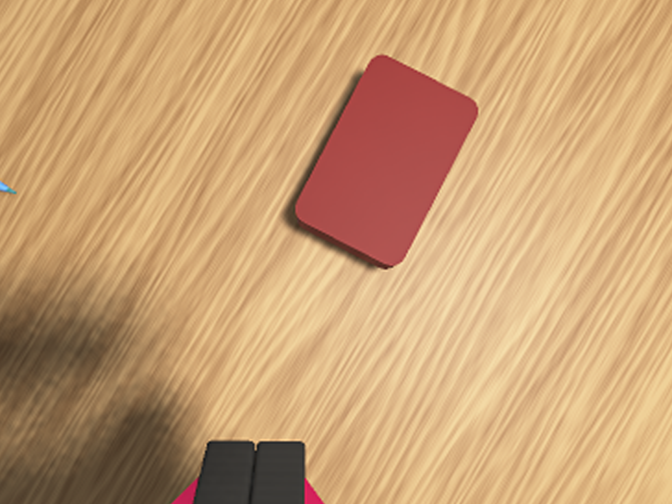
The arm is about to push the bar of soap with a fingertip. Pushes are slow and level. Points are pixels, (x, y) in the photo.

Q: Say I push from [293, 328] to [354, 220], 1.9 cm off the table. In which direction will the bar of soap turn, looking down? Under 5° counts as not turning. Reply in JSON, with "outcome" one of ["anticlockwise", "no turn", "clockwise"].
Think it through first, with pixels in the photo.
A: In the photo, it goes mostly up.
The center of mass is at [383, 165].
The push's line passes through the center of mass.
Pushing up, through the center of mass, slides it with almost no turn.
Answer: {"outcome": "no turn"}
